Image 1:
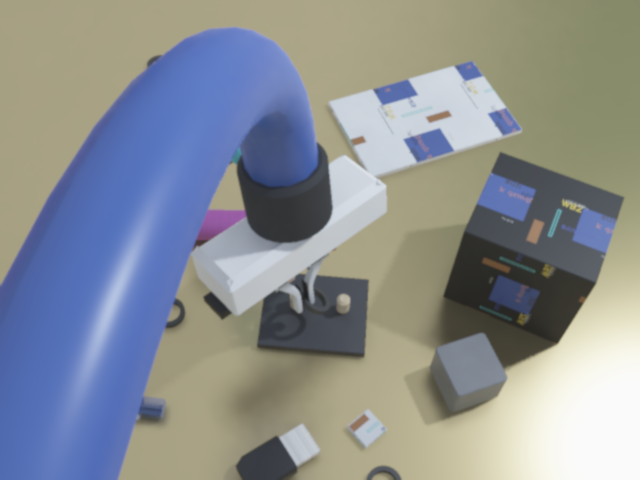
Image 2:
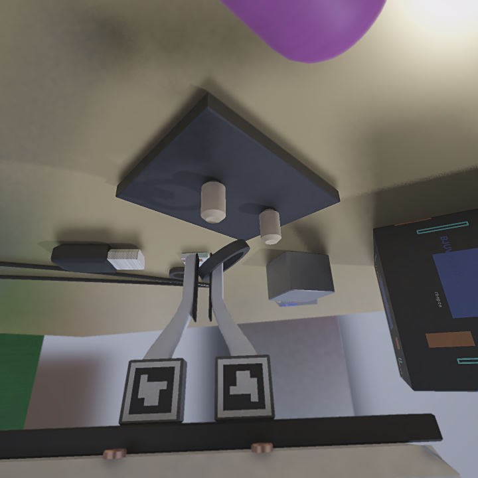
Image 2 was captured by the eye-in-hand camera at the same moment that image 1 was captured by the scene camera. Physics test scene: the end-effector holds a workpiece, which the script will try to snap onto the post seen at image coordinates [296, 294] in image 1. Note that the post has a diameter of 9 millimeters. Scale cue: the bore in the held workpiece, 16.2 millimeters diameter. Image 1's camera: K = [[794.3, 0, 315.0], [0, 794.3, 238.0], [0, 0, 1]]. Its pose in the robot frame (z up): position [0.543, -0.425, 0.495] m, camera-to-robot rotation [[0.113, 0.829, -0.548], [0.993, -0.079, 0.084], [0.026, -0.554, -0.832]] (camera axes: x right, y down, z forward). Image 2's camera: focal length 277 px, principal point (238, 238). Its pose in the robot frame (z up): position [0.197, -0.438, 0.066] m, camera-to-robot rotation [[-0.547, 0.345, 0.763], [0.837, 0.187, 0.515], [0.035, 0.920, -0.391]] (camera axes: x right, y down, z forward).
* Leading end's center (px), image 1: (312, 301)
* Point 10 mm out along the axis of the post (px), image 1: (296, 287)
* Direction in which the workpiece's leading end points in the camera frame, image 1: [-0.51, 0.68, 0.53]
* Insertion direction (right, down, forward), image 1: [-0.03, 0.55, 0.83]
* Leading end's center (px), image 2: (221, 256)
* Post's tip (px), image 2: (213, 220)
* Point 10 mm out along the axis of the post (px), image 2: (213, 246)
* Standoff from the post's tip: 8.5 mm
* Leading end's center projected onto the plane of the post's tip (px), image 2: (220, 236)
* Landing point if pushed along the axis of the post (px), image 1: (312, 308)
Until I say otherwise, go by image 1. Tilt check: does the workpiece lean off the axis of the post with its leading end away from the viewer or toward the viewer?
Toward
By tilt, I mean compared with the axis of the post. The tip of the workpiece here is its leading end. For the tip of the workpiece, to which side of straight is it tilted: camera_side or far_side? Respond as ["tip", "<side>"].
["tip", "camera_side"]
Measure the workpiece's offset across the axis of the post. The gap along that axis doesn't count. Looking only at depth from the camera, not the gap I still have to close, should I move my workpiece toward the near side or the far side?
Toward the far side.
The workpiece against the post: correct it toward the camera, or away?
away
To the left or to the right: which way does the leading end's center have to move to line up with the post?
Left
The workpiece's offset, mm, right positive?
11.0 mm
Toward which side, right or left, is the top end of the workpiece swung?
right
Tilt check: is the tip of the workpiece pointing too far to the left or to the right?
left
